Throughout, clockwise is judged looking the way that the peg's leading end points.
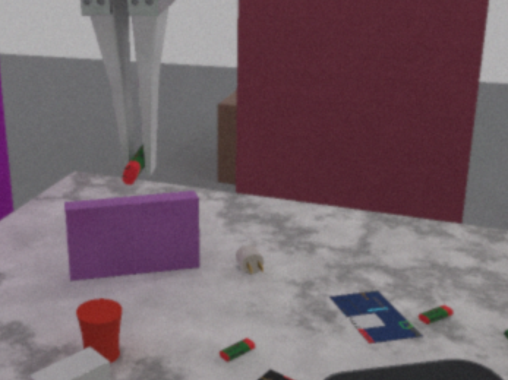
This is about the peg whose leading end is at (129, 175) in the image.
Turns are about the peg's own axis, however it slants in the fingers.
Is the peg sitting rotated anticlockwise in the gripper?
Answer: yes
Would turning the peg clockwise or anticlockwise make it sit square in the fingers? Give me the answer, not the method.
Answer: clockwise
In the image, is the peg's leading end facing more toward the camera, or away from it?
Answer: toward
